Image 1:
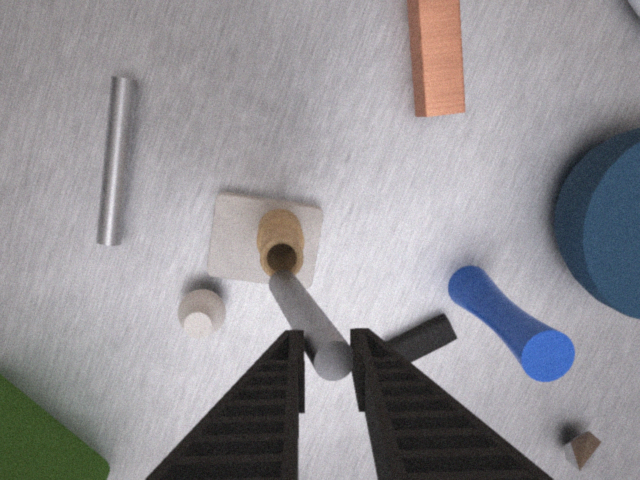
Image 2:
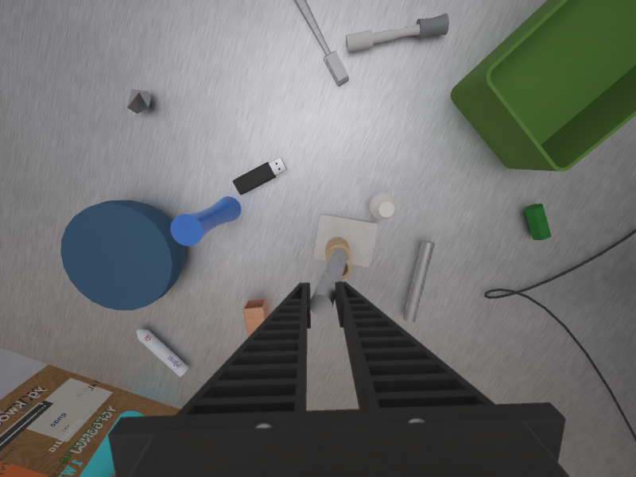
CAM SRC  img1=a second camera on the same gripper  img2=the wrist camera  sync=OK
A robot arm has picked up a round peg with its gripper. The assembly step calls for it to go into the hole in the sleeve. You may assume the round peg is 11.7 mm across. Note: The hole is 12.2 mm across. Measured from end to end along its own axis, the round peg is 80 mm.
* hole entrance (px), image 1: (281, 258)
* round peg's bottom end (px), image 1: (283, 283)
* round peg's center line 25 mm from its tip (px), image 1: (295, 302)
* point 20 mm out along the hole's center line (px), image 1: (282, 272)
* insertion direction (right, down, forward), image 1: [-0.08, -0.21, 0.97]
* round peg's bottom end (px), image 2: (339, 256)
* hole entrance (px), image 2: (339, 269)
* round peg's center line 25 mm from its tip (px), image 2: (335, 268)
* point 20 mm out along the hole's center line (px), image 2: (341, 279)
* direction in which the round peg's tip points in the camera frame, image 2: [0.18, -0.23, 0.96]
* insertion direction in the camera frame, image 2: [0.02, -0.22, 0.97]
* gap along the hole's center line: 1 mm
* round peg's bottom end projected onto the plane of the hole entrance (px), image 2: (339, 256)
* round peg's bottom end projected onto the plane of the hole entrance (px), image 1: (282, 282)
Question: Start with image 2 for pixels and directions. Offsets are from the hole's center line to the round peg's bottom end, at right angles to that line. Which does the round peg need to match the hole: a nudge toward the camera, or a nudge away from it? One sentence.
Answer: It needs a nudge away from the camera.
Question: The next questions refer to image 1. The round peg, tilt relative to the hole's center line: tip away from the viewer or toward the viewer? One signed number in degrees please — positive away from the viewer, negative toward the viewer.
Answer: 0
